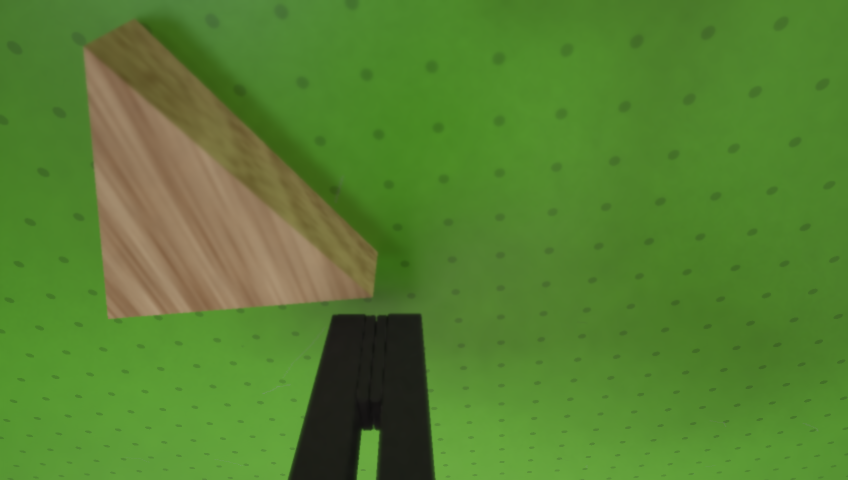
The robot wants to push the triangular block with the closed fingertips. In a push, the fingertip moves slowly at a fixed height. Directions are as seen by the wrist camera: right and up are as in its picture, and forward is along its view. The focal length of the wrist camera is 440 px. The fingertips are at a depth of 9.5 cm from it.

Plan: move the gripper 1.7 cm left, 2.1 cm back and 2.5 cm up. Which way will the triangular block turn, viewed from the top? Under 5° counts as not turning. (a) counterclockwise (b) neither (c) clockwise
a

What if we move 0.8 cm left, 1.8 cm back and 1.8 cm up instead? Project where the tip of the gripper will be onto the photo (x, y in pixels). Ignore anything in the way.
(323, 251)

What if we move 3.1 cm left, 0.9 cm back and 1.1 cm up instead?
(216, 282)

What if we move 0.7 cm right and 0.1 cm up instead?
(412, 327)
